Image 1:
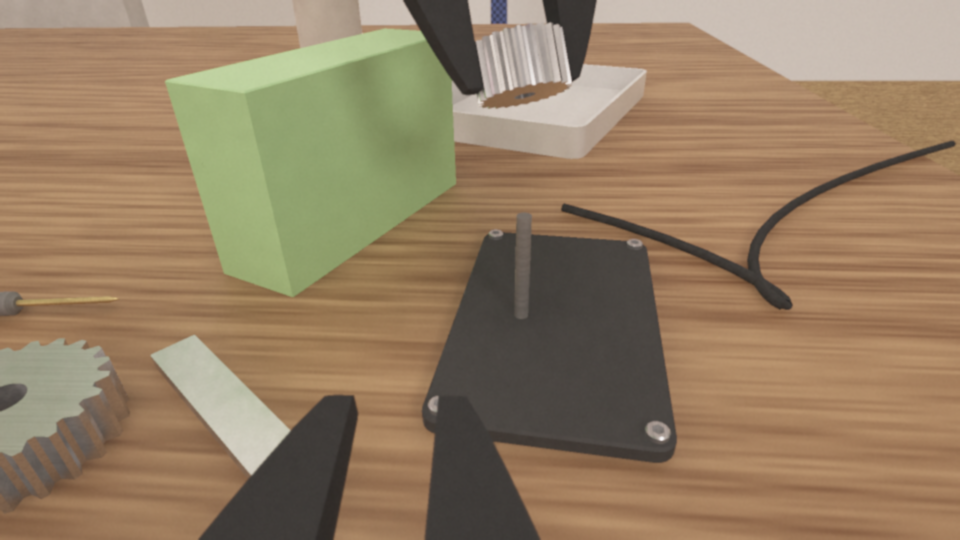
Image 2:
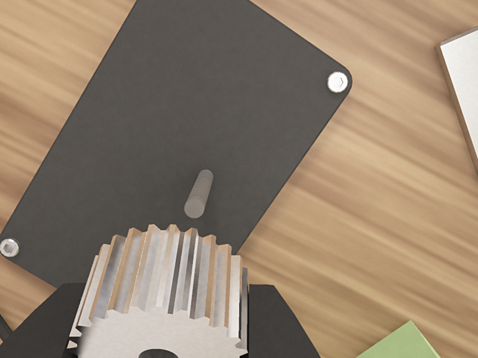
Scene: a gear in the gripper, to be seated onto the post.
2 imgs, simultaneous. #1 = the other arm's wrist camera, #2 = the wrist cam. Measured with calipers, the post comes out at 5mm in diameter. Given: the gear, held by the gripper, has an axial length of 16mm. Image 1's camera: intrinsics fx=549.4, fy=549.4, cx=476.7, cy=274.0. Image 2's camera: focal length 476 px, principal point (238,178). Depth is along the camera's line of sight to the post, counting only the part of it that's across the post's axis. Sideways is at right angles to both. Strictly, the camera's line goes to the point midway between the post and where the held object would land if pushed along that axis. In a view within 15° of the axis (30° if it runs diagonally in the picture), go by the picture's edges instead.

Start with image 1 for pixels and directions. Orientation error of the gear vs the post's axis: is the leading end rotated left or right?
Right
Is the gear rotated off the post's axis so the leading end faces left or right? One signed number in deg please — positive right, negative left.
12
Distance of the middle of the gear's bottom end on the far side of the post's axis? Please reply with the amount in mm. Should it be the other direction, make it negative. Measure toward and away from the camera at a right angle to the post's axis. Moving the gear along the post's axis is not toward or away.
2
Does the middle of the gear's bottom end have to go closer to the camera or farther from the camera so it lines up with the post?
Closer
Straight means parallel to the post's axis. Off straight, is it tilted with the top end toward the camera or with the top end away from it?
Top away
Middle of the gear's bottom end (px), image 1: (524,95)
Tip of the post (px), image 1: (524,215)
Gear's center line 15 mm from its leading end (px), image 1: (515,43)
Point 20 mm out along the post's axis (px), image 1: (525,156)
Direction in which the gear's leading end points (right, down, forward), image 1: [0.19, 0.98, 0.10]
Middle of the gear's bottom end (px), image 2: (171,278)
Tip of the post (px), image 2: (194,208)
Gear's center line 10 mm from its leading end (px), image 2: (163,328)
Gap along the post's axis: 38 mm
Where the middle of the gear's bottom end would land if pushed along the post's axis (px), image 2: (193,217)
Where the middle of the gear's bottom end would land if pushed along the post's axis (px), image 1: (521,212)
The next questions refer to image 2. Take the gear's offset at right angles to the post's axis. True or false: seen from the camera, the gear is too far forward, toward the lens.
False
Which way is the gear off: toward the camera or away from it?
Away from the camera, 2 mm.
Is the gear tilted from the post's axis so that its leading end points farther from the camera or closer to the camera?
Closer
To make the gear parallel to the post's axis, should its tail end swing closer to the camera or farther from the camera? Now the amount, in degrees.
Closer, 27 degrees
